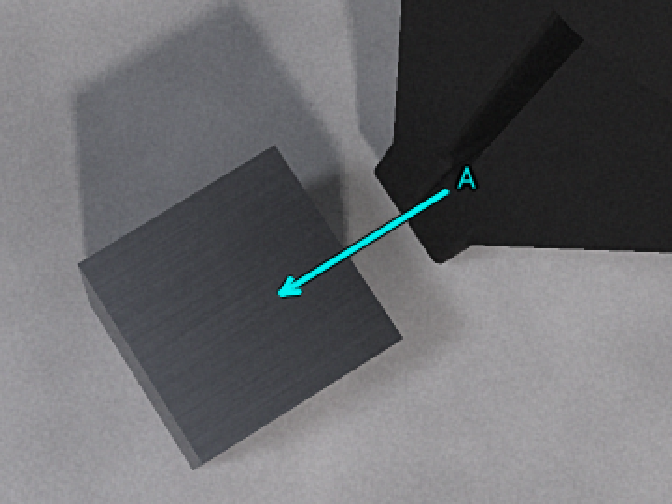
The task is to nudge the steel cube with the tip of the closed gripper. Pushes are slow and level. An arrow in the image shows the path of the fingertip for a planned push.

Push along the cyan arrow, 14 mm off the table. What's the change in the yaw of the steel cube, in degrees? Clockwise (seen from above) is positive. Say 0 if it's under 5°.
0
